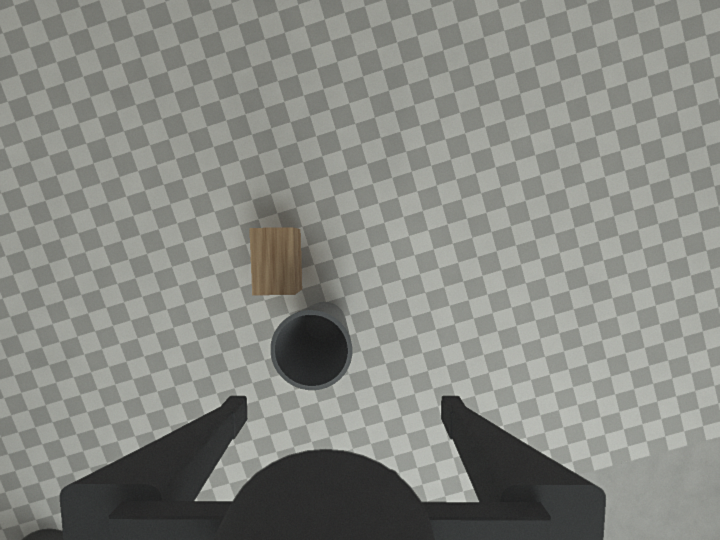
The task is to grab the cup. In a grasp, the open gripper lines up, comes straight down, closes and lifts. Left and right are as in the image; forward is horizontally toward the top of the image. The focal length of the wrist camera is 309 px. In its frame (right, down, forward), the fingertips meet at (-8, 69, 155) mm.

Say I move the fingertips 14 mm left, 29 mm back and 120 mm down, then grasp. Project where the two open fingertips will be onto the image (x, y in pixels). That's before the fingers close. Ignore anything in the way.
(282, 367) and (390, 367)

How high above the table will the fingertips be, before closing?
39 mm

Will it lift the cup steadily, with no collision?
No

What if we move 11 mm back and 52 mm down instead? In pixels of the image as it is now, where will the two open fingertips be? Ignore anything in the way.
(277, 382) and (420, 382)

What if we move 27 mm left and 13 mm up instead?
(178, 422) and (388, 422)
